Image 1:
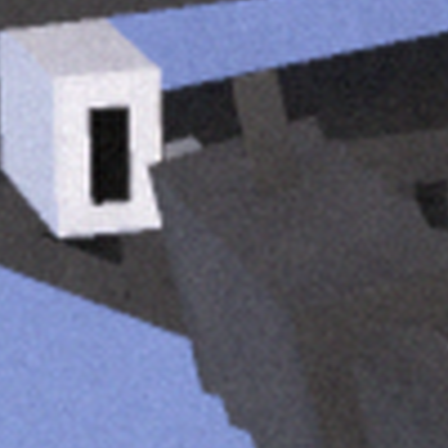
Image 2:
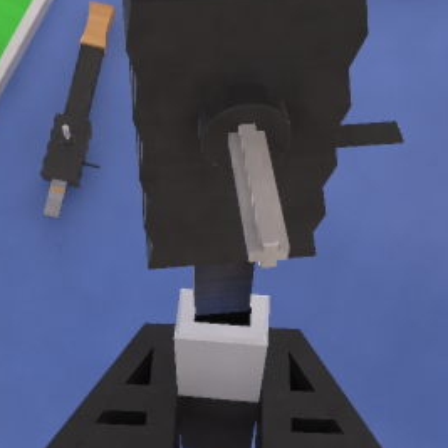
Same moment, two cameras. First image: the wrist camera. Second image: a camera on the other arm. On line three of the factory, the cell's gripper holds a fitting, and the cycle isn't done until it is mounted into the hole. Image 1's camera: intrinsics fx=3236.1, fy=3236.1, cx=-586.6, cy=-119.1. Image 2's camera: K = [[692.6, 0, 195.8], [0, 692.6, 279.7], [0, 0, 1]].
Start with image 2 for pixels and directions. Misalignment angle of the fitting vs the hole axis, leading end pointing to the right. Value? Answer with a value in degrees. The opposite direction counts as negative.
0
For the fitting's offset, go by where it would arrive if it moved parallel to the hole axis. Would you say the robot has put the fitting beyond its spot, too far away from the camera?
No
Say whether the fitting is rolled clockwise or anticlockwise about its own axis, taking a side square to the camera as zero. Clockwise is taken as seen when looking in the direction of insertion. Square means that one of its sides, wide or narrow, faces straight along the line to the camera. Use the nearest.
anticlockwise
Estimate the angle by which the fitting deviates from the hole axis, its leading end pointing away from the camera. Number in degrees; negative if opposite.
0
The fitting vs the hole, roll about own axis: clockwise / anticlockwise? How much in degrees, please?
11° anticlockwise
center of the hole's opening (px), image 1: (110, 155)
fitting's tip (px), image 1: (185, 182)
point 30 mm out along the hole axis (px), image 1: (289, 345)
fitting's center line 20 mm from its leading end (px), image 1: (308, 306)
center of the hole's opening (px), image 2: (222, 314)
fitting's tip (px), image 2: (221, 305)
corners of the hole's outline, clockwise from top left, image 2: (196, 302), (251, 306), (250, 326), (193, 322)
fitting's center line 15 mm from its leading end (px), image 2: (226, 193)
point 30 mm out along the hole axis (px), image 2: (234, 63)
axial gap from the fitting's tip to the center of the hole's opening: 5.6 mm
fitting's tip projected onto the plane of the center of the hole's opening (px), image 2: (220, 336)
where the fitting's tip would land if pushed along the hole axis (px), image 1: (155, 152)
